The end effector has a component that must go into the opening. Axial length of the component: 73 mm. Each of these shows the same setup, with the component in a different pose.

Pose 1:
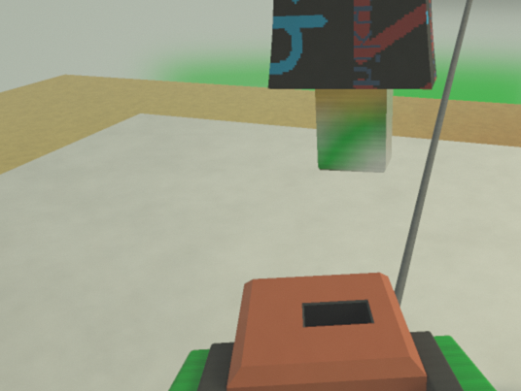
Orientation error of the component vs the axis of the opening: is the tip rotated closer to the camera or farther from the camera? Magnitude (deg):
farther, 1 degree

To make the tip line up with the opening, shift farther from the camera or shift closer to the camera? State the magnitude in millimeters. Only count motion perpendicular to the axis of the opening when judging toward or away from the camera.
closer, 5 mm

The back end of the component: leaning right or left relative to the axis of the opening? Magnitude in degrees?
0 degrees
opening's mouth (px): (336, 312)
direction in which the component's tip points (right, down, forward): [0.04, 0.91, 0.41]
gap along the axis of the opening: 30 mm

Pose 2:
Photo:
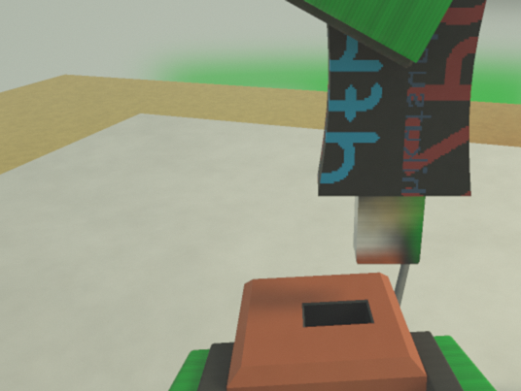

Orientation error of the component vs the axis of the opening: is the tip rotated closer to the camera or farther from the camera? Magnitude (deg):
0 degrees

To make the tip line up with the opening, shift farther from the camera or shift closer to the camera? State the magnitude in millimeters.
closer, 5 mm

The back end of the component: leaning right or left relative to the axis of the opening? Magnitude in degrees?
right, 2 degrees
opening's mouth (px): (336, 312)
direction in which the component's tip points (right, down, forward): [0.00, 0.92, 0.39]
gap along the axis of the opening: 10 mm
